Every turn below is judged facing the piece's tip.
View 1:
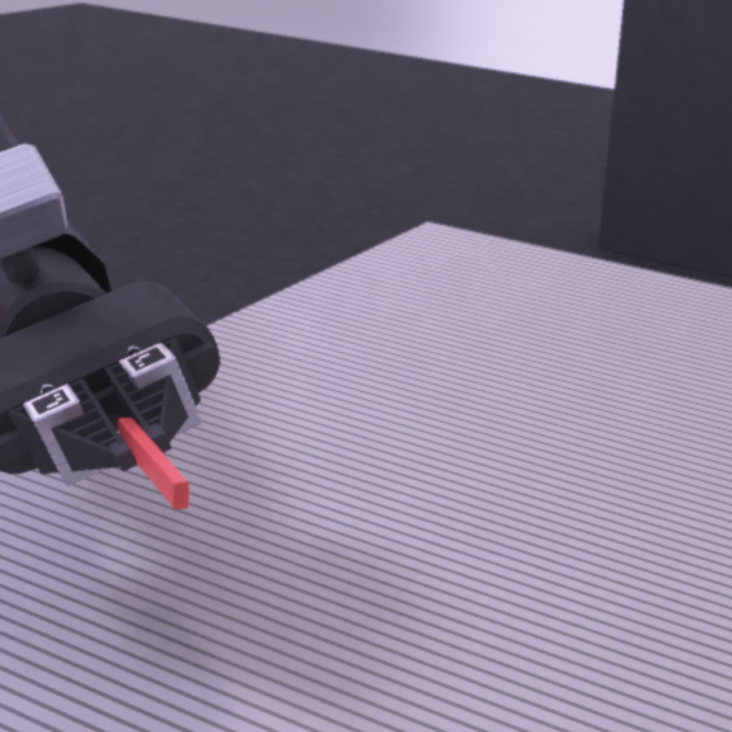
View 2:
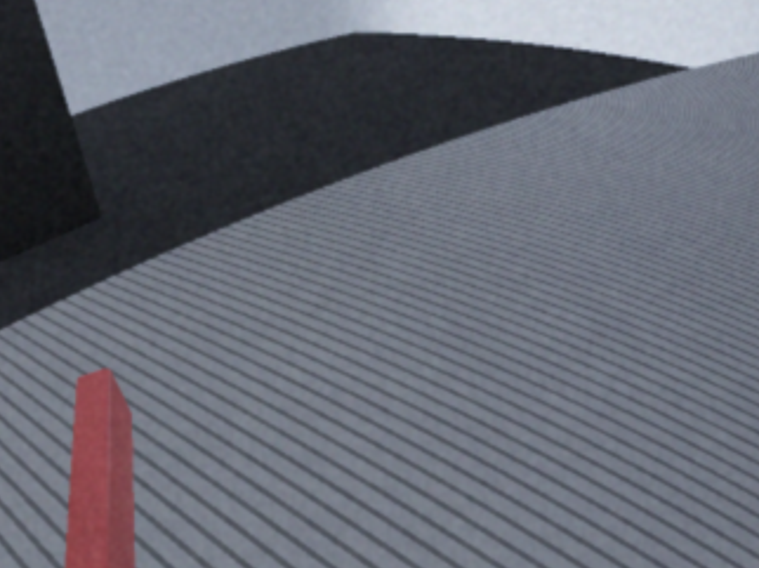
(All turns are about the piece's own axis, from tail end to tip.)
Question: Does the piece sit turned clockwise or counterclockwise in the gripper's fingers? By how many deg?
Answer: Clockwise, 23°
